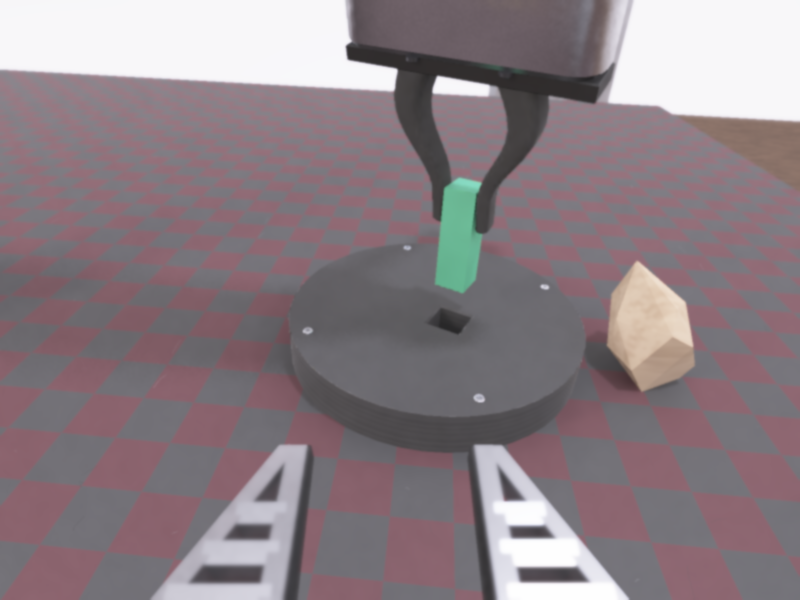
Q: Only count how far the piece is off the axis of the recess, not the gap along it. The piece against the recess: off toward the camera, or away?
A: away

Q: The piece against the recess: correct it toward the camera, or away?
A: toward the camera
